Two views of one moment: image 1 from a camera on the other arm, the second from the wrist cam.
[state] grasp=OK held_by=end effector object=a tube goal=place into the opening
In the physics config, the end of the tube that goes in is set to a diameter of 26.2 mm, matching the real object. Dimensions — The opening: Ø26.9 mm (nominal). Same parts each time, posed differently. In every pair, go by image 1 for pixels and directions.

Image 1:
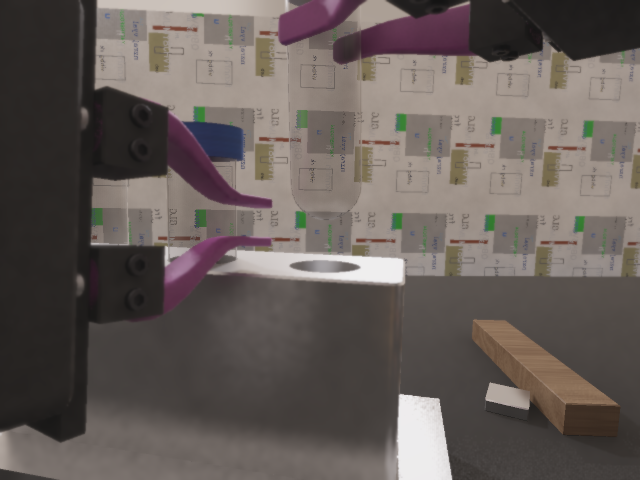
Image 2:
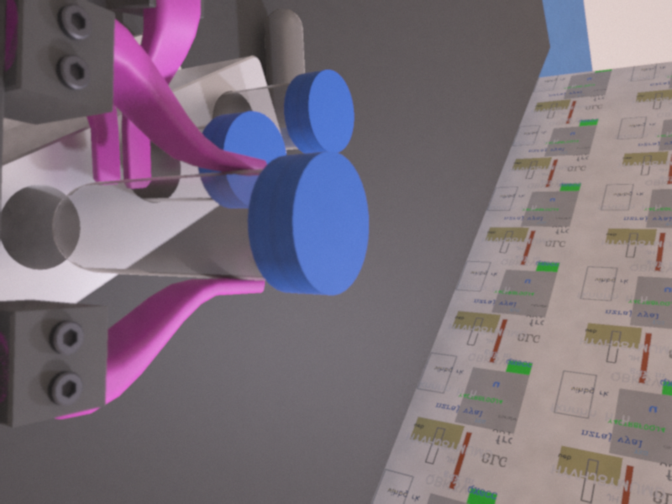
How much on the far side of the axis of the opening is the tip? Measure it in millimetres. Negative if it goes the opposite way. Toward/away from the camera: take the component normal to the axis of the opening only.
-0.1
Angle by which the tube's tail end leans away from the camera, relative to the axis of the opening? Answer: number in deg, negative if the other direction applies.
0
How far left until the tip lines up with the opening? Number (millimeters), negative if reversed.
0.2
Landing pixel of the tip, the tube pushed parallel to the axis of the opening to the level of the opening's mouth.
(325, 266)
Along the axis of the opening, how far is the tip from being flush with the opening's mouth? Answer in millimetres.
17.4 mm

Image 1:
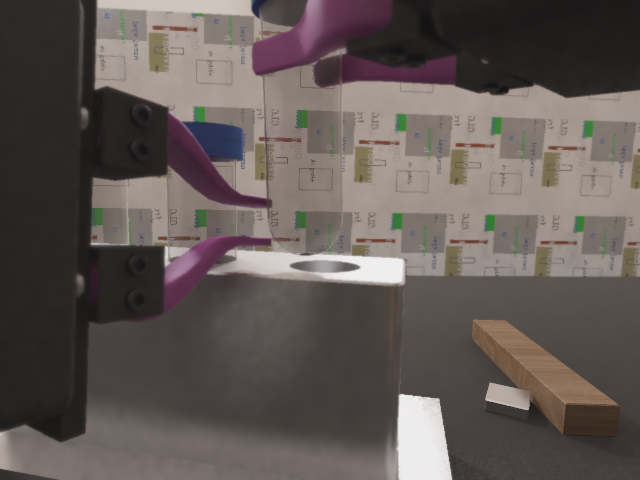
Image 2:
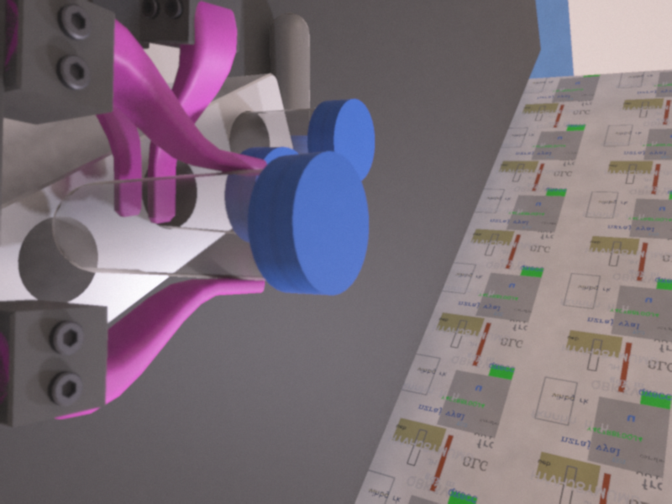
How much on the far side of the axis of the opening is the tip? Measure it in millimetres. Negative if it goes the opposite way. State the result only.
-7.3
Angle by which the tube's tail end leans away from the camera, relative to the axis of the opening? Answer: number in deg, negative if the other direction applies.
-3
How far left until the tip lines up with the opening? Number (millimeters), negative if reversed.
-7.0
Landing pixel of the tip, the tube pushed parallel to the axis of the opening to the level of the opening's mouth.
(305, 269)
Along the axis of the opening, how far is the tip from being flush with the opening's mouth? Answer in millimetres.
5.3 mm

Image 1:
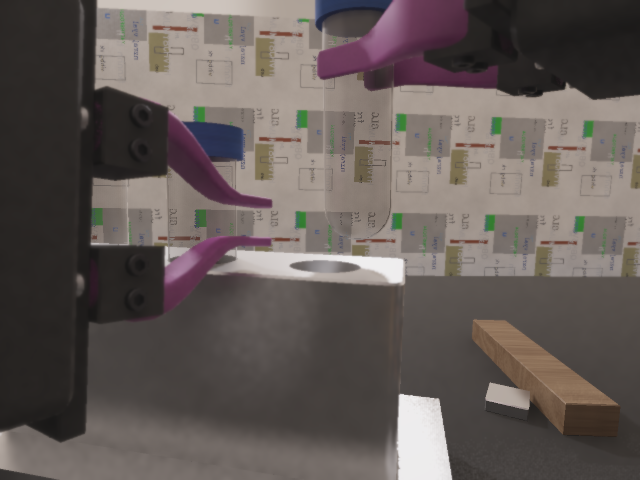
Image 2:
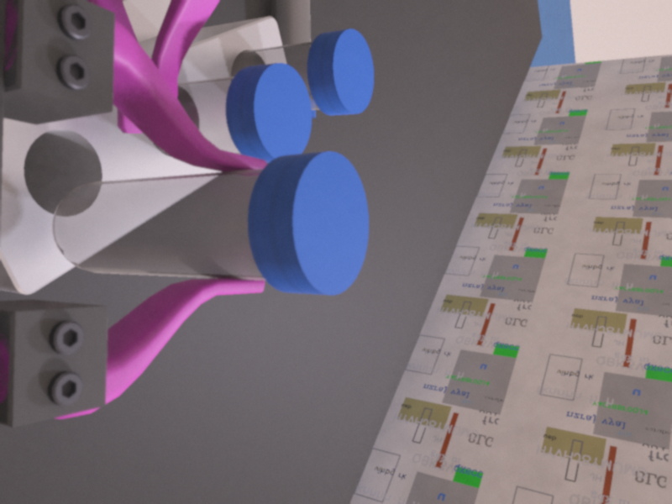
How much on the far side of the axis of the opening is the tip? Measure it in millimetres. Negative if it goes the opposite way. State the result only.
11.6
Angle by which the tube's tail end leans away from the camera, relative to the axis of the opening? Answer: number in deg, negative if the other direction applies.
-3
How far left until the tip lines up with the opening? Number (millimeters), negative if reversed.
12.2
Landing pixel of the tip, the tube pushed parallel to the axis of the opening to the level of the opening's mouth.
(356, 261)
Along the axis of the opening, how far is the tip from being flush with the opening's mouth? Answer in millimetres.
9.1 mm

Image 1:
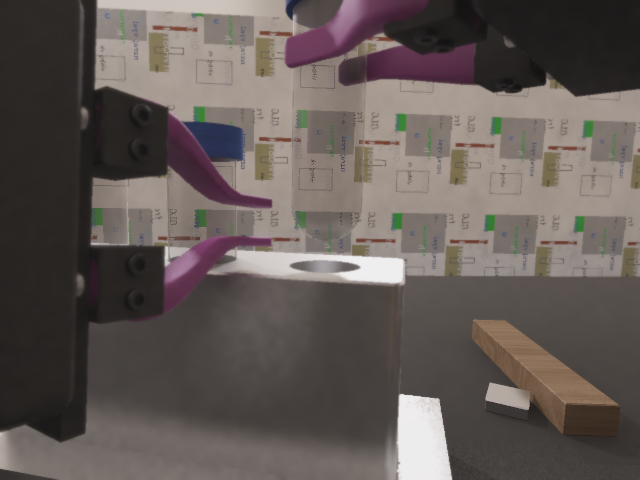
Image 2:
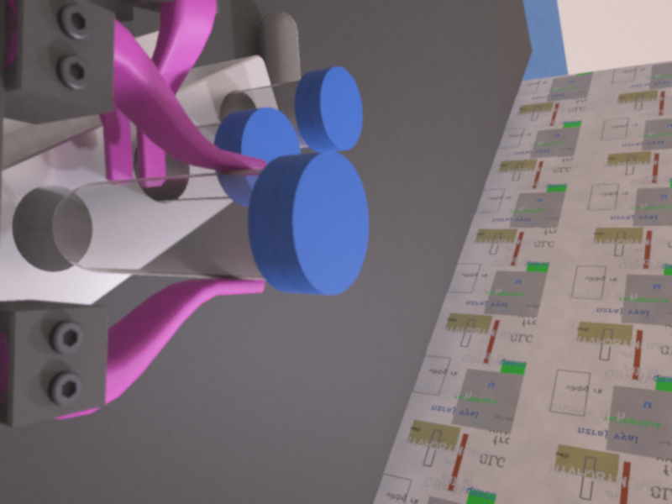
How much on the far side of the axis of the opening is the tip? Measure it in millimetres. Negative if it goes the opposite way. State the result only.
0.0
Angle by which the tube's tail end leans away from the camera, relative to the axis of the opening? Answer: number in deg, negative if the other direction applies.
0
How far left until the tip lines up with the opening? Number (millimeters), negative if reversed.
0.0
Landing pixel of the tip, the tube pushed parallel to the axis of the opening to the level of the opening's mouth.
(325, 266)
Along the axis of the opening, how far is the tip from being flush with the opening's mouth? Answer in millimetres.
9.7 mm
